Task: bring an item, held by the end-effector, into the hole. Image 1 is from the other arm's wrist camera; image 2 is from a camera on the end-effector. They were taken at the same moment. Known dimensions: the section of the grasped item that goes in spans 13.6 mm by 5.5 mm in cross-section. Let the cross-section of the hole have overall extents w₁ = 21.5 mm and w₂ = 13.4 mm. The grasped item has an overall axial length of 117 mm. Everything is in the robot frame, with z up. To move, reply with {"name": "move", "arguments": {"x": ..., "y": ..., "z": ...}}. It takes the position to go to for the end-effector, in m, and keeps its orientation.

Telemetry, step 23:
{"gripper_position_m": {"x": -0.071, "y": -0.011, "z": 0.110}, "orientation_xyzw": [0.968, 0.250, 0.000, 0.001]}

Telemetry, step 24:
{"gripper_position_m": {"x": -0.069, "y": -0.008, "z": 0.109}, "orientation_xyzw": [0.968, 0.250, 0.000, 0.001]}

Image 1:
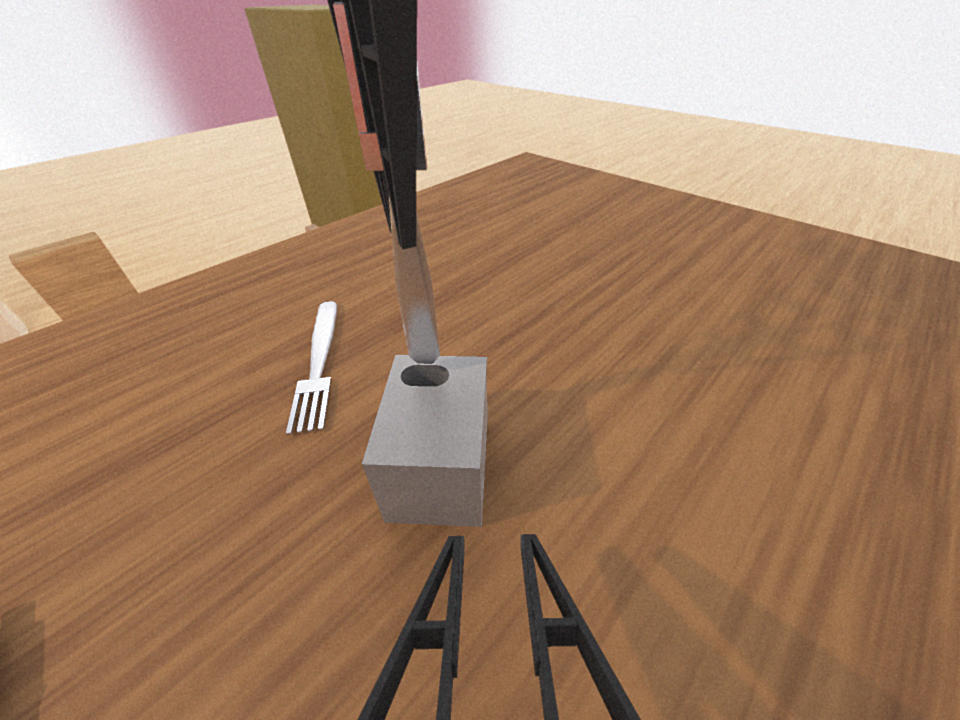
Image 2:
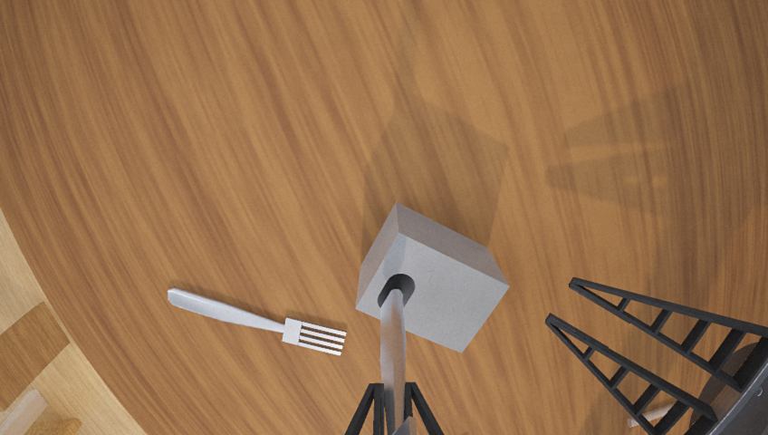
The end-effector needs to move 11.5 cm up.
{"name": "move", "arguments": {"x": -0.069, "y": -0.008, "z": 0.224}}

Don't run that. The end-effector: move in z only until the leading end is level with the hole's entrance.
{"name": "move", "arguments": {"x": -0.069, "y": -0.008, "z": 0.103}}

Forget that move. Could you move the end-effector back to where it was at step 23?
{"name": "move", "arguments": {"x": -0.071, "y": -0.011, "z": 0.110}}
